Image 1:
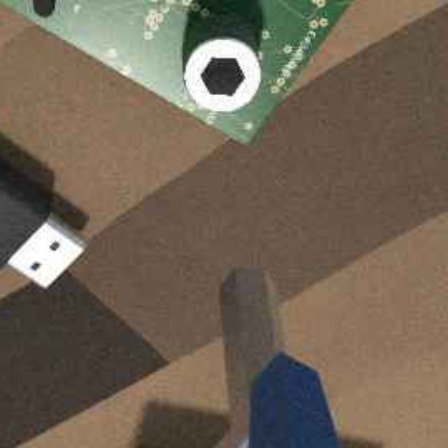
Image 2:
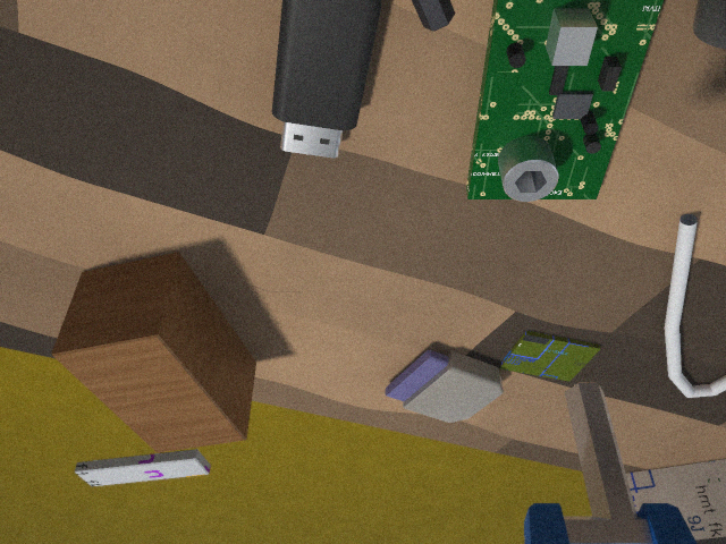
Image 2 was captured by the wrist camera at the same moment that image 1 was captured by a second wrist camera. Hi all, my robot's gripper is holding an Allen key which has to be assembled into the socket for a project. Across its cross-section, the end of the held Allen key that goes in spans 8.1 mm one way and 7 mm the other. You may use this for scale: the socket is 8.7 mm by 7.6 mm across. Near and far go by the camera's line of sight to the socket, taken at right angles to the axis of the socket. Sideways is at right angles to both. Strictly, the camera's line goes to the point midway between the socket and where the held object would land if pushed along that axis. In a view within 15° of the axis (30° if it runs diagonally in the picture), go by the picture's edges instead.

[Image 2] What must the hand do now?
It's lined up and straight, so slide it straight in.
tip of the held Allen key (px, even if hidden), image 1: (247, 285)
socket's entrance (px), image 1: (222, 76)
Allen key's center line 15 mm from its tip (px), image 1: (255, 355)
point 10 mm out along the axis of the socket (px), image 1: (225, 101)
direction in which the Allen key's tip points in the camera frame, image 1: [-0.07, -0.68, 0.73]
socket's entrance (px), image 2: (530, 182)
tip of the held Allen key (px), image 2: (583, 390)
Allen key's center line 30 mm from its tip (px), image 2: (619, 536)
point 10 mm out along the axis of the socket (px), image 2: (537, 207)
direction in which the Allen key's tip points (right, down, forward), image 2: [0.00, -0.74, 0.67]
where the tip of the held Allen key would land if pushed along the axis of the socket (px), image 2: (530, 181)
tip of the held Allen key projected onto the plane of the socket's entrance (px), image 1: (221, 76)
